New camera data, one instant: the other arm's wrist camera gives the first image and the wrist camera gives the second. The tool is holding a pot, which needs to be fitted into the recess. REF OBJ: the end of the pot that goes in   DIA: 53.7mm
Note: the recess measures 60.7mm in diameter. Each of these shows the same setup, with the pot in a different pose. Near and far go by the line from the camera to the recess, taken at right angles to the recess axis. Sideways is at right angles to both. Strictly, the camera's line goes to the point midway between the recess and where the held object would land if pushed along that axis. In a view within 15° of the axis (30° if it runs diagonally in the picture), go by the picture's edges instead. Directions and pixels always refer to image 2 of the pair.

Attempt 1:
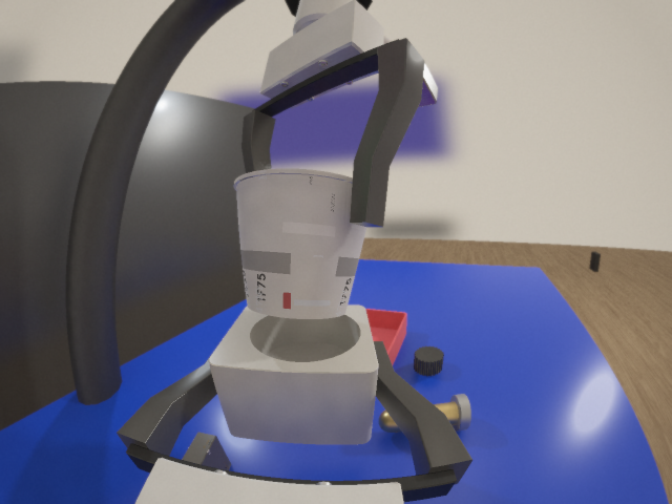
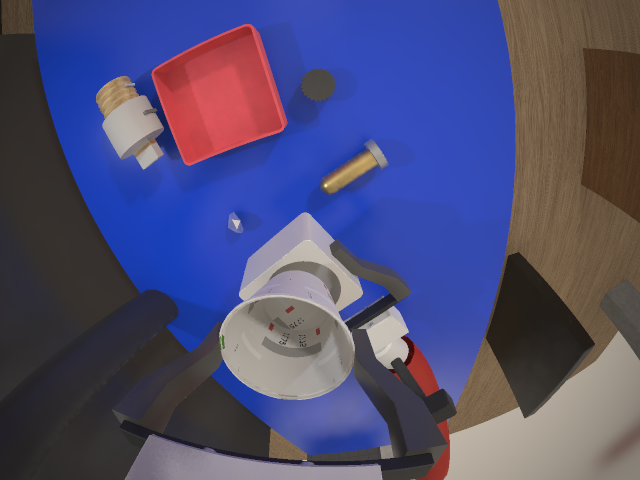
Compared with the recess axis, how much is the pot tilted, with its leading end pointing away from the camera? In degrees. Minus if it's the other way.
14
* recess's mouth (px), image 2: (303, 292)

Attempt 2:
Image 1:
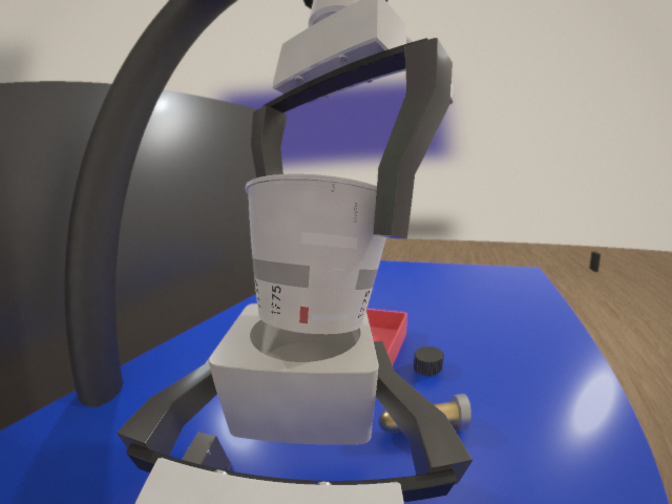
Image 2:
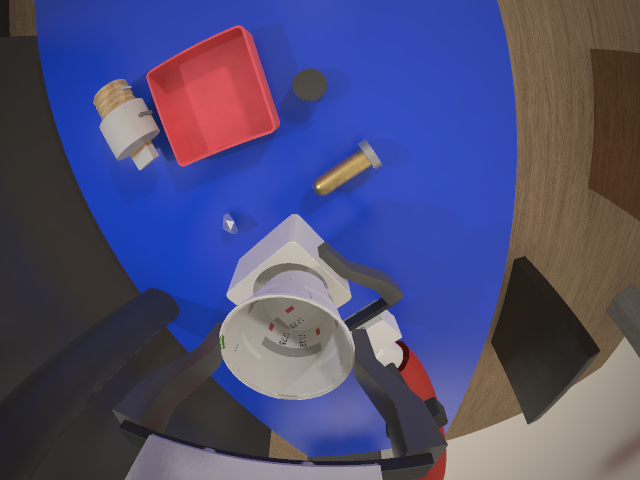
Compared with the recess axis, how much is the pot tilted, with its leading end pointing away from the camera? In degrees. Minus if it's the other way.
13
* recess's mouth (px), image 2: (290, 294)

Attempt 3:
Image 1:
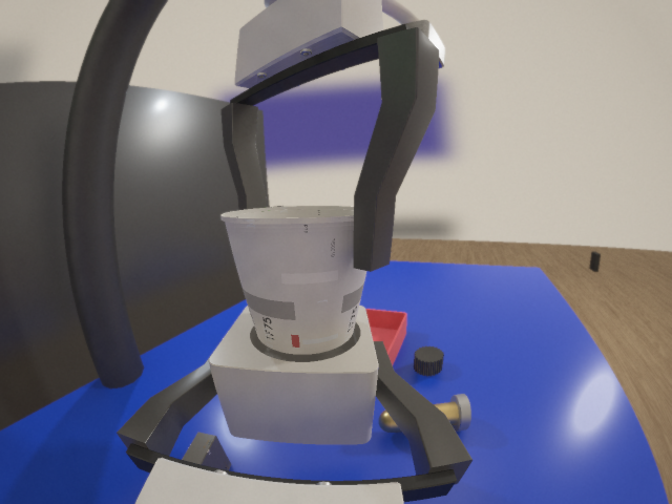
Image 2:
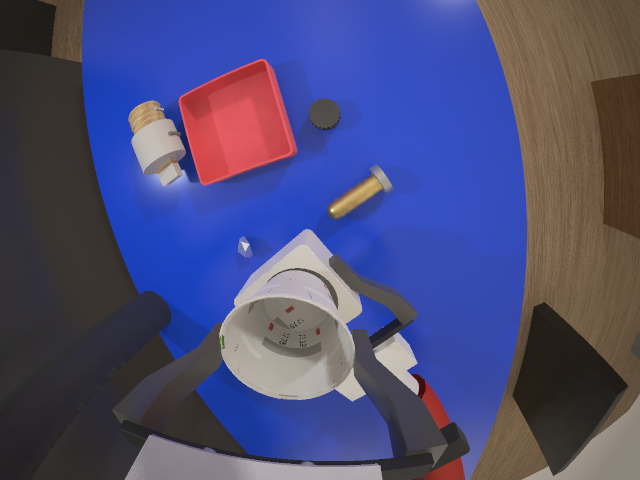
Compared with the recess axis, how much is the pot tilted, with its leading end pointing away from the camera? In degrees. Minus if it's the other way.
0
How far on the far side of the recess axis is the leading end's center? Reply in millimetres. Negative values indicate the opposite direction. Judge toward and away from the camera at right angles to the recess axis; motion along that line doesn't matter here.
-1.4
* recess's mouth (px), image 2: (299, 304)

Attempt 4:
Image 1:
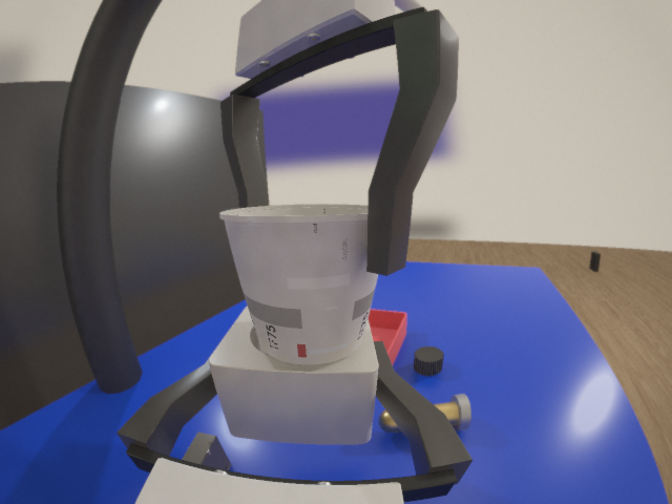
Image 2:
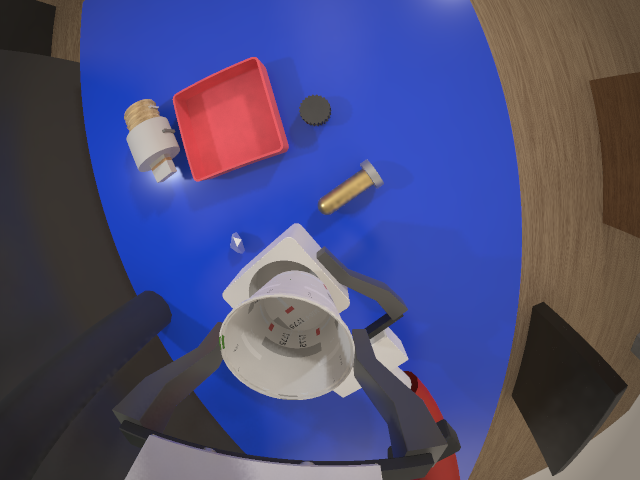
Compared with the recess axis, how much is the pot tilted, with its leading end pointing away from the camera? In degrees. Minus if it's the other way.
0
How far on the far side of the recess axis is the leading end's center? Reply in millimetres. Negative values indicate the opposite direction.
1.3
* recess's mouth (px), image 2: (286, 297)

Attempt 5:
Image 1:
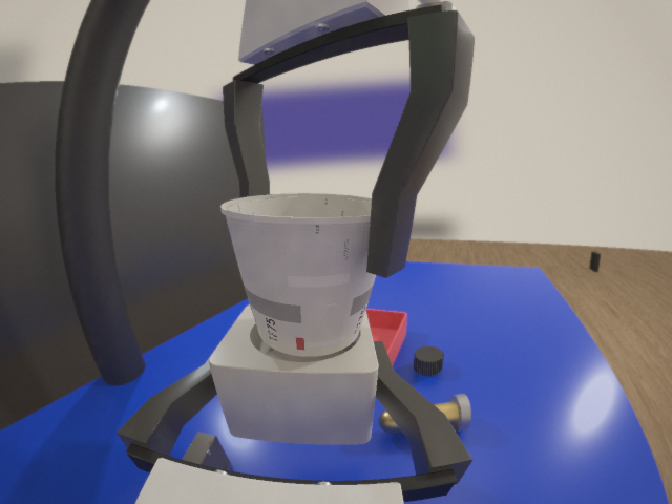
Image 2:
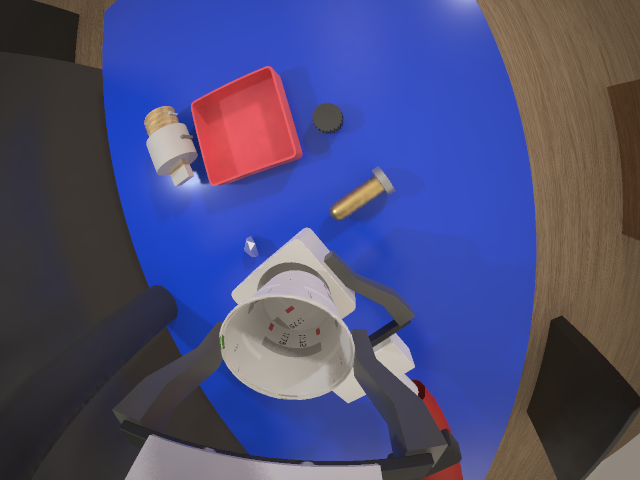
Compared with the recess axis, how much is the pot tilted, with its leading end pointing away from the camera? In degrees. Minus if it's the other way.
0
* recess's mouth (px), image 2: (293, 298)
